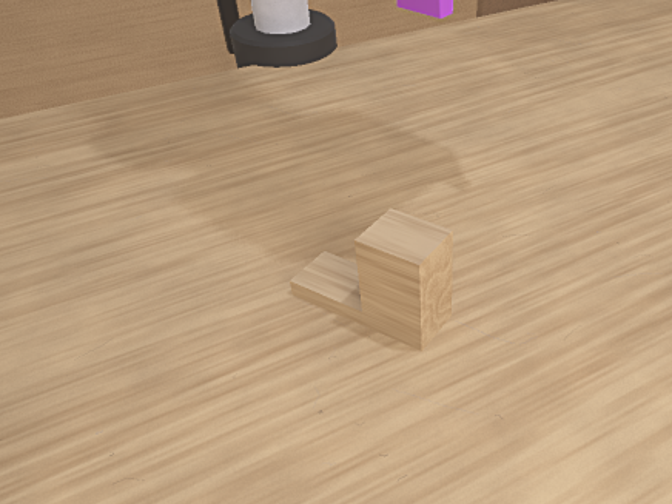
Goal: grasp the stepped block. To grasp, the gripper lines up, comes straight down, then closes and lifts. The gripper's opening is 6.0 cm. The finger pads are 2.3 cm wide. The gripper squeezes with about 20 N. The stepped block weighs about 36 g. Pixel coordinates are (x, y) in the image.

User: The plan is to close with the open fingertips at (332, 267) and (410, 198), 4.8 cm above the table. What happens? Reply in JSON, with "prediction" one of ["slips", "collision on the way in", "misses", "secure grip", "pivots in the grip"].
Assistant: {"prediction": "secure grip"}
